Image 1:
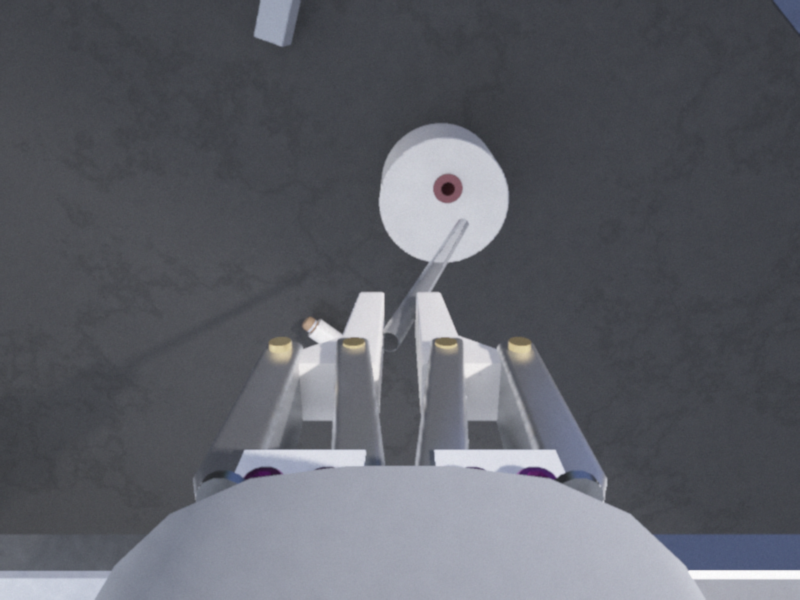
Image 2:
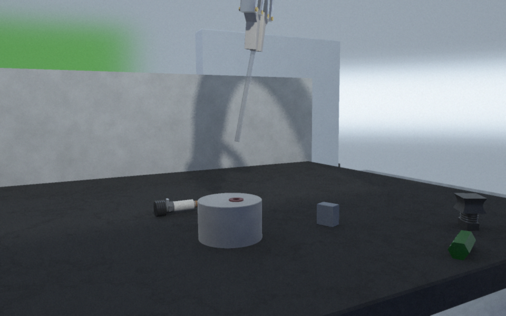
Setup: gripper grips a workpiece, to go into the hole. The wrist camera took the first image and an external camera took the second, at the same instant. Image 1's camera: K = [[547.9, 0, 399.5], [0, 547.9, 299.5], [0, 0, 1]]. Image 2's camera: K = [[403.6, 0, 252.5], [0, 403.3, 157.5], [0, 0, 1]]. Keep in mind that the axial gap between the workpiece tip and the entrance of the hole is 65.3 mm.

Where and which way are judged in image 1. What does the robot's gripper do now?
Swing the workpiece's tail end 11.8° right and 10.0° away from the camera, pivoting on its tip. Move the workpiece 2.1 mm left and 1.9 mm away from the camera. Then guide it straight in.
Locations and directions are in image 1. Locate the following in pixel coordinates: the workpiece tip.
[462, 224]
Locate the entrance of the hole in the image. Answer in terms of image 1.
[447, 189]
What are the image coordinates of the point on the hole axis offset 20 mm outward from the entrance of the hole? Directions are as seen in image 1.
[450, 199]
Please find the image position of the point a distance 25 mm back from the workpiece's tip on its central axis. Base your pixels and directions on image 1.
[453, 238]
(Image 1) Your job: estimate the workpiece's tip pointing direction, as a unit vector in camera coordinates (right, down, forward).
[0.25, -0.35, 0.90]
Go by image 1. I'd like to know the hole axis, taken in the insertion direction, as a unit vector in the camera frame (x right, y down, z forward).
[0.00, -0.46, 0.89]
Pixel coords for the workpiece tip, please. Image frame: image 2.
[236, 141]
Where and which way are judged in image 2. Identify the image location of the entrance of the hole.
[236, 199]
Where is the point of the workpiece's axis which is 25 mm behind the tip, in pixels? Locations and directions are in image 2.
[240, 119]
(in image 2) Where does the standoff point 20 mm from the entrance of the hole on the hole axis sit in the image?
[235, 181]
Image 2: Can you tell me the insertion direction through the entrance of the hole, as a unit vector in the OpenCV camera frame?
[0.01, 0.99, 0.12]
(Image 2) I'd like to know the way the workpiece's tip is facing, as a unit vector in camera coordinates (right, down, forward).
[-0.18, 0.98, -0.07]
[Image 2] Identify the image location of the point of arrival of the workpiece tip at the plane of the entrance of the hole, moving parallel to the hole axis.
[237, 199]
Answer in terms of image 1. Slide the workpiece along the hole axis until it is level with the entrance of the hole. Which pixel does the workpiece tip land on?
[450, 184]
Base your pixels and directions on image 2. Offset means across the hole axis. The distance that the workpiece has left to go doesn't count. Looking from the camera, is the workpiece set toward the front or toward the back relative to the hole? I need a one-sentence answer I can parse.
It is set toward the front.
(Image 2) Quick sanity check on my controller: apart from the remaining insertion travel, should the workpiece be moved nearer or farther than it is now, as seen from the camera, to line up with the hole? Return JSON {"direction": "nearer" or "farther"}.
{"direction": "farther"}
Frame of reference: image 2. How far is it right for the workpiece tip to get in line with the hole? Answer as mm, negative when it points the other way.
-1.7
